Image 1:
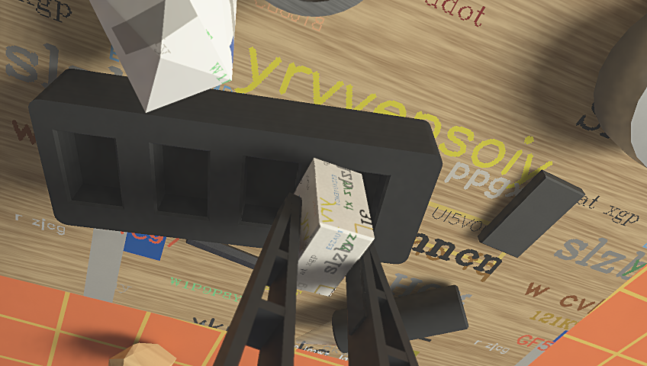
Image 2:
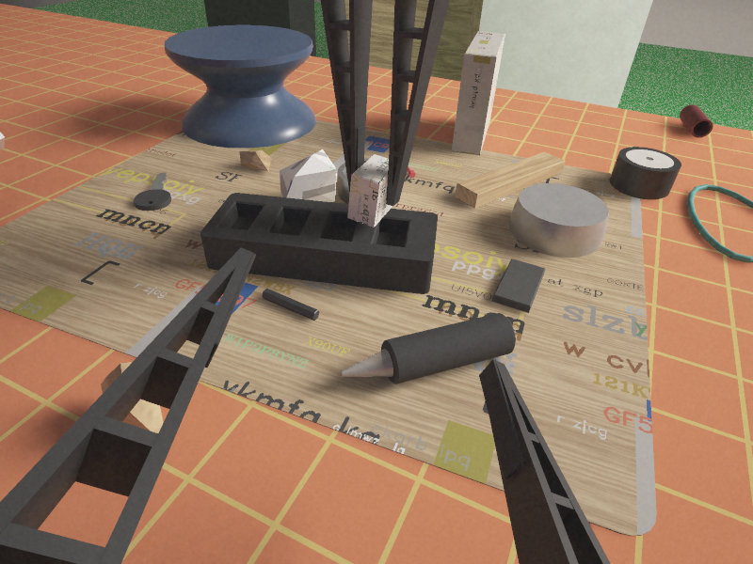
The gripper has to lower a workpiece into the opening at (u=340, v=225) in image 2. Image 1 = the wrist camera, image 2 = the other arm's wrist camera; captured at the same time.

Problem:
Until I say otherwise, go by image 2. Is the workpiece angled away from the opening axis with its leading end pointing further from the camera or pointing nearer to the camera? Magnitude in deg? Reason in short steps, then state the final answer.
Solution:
If it were straight, the workpiece would be seen about 60° from end-on
It's seen about 56° from end-on
Its tail end leans 60 - 56 = 4° nearer to the camera, so its leading end points further from the camera
Final answer: Further, 4 degrees

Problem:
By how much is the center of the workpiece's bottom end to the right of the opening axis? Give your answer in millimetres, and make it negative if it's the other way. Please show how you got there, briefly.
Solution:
Leading end at [371, 212], opening at [340, 225]
Gap along the axis ≈ 5.9 mm
Pushed straight in, it lands at [370, 221]
Its miss has a component of 30.3 px to the right
Scale that way ≈ 1.85 px/mm
Offset = 30.3 / 1.85 = 16.4 mm
Final answer: +16.4

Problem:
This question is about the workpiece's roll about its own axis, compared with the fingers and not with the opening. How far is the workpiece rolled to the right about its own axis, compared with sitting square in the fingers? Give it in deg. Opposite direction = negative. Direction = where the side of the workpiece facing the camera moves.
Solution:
+3

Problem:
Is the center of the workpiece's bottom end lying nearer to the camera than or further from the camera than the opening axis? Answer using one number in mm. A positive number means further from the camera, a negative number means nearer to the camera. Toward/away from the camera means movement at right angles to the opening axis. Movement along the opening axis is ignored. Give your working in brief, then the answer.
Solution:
Image 2: leading end at [371, 212], opening at [340, 225]
Image 1: leading end at [319, 195], opening at [268, 195]
Let g be the gap along the axis, d the offset away from image 2's camera, and s the offset to the right in image 2
s ≈ 16.4 mm
In image 2 it looks 7.0 mm out along the axis: 0.85 g + 0.53 d - 0.02 s = 7.0
In image 1 it looks -2.4 mm out along the axis: 0.63 g - 0.76 d - 0.17 s = -2.4
Solving: g = 5.9 mm, d = 4.4 mm
Final answer: +4.4

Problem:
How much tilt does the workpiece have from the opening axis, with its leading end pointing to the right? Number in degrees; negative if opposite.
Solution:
-5

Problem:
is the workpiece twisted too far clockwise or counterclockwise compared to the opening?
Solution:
clockwise

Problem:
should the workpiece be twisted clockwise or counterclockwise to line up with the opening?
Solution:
counterclockwise

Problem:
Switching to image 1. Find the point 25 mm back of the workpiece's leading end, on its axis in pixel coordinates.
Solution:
[324, 258]

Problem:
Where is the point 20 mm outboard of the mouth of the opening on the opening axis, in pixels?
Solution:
[261, 238]

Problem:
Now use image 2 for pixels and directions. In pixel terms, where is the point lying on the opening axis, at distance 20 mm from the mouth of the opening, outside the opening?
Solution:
[340, 192]

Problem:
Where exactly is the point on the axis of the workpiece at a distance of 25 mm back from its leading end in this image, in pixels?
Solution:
[376, 170]

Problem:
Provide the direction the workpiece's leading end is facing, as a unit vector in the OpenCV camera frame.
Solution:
[-0.11, 0.74, 0.66]

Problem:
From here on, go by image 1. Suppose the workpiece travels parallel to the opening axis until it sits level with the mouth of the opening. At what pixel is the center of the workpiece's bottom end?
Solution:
[319, 183]
